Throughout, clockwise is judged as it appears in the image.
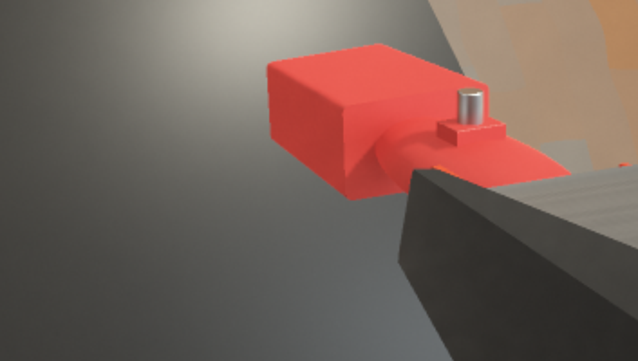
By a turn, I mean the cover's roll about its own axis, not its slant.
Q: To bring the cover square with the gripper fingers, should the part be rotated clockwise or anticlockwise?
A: Clockwise
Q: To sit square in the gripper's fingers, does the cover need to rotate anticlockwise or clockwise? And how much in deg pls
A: Clockwise, 9 degrees
